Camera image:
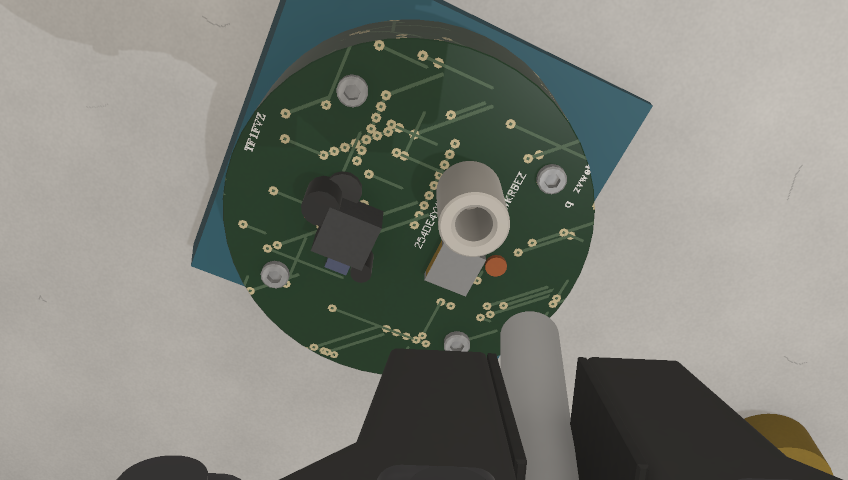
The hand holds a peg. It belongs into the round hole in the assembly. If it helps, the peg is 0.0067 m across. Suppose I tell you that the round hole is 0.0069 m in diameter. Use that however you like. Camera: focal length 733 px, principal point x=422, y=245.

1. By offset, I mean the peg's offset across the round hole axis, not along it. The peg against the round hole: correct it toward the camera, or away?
away
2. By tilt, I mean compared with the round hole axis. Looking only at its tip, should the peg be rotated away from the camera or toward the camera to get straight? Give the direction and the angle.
Toward the camera, 3°
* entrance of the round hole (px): x=474, y=226
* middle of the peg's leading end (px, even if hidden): x=529, y=334
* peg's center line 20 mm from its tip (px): x=537, y=450
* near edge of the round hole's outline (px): x=470, y=209
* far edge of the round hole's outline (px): x=477, y=242
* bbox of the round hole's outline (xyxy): [455, 208, 493, 243]
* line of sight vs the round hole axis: 26 degrees
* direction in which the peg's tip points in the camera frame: [0.10, -0.42, 0.90]
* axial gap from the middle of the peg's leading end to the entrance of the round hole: 49.5 mm
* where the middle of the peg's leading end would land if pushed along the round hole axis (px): x=491, y=176
